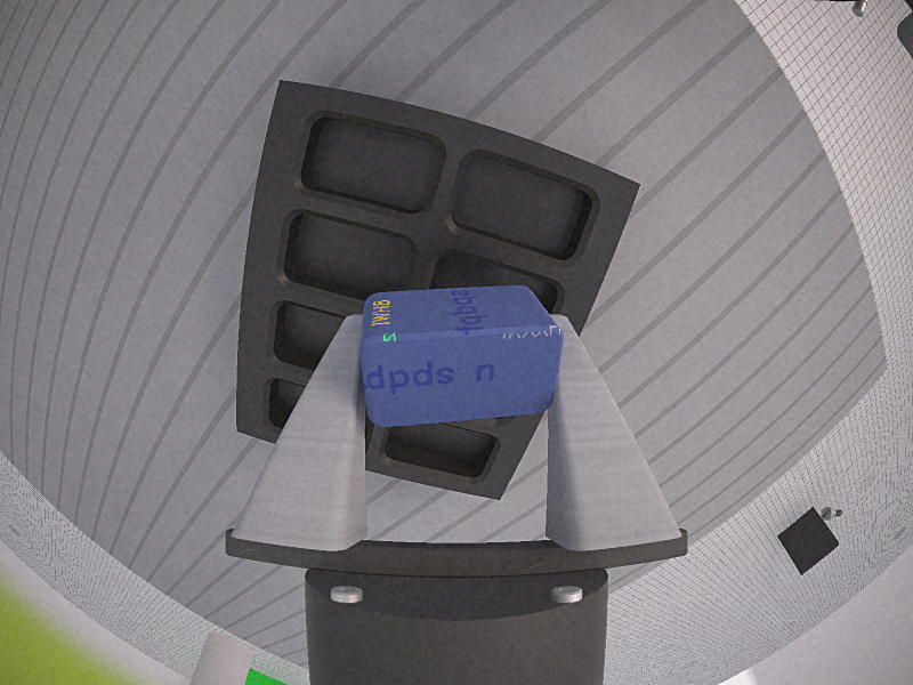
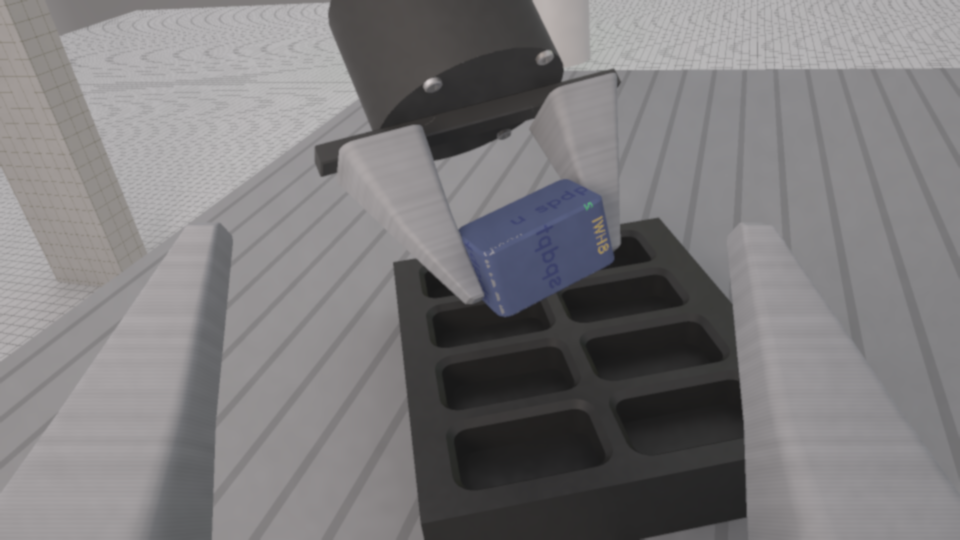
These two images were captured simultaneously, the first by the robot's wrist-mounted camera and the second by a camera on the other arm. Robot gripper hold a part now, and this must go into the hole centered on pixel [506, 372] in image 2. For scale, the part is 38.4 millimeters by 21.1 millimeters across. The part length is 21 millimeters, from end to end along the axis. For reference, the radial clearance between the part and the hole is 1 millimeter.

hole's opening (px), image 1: (491, 303)
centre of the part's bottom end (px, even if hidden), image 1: (450, 328)
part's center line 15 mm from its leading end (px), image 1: (460, 363)
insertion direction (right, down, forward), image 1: [0.00, -0.42, 0.91]
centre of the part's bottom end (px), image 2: (544, 276)
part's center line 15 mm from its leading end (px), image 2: (532, 232)
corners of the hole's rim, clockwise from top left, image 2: (439, 361), (558, 339), (577, 383), (447, 408)
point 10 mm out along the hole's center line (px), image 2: (503, 347)
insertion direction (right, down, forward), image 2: [0.10, 0.85, 0.52]
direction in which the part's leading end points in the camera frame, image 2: [0.27, 0.82, 0.50]
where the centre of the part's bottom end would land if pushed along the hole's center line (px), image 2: (549, 368)
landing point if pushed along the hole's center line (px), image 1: (452, 284)

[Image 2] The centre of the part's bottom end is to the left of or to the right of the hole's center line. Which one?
right

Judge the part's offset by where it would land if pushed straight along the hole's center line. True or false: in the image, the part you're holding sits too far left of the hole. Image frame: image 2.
False

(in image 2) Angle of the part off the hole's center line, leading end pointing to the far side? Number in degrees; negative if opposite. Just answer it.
0

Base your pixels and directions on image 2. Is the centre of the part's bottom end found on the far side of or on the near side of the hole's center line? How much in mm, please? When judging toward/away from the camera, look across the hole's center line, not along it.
0.1 mm to the near side

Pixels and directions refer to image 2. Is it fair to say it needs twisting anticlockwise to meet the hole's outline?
No

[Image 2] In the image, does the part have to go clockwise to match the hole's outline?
Yes.

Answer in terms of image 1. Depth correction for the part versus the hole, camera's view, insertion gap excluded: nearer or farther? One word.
farther

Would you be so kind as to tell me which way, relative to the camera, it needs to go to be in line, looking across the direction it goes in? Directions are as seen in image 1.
Away from the camera
